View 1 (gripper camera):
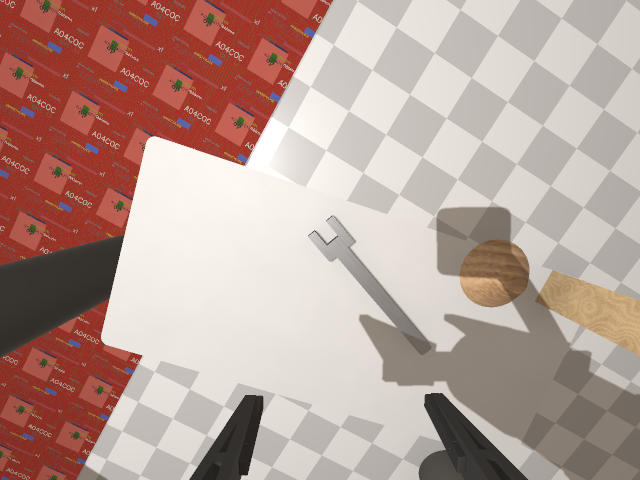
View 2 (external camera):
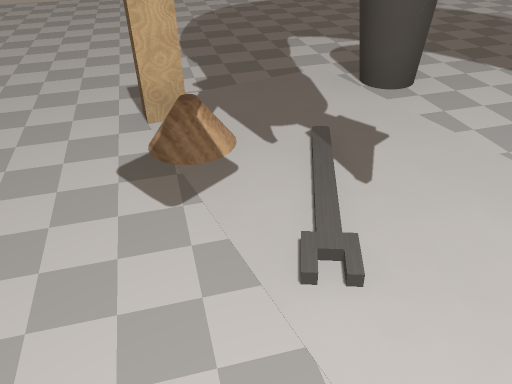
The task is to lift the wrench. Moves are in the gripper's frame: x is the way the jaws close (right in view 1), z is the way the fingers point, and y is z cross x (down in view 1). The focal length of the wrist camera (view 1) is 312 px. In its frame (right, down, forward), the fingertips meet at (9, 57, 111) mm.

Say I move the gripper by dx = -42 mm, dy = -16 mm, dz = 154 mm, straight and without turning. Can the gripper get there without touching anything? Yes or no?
Yes

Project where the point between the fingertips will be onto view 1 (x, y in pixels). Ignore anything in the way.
(276, 259)

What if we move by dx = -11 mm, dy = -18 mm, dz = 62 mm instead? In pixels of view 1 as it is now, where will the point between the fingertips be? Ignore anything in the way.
(313, 294)

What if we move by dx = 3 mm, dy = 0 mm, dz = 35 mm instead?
(344, 349)

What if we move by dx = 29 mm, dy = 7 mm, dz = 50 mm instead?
(391, 347)

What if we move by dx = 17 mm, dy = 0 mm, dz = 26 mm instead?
(376, 360)

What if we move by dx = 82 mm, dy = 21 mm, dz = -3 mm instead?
(570, 456)

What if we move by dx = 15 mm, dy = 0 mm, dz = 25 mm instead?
(372, 362)

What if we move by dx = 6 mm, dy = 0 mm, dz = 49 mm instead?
(347, 335)

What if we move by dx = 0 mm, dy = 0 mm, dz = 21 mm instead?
(339, 366)
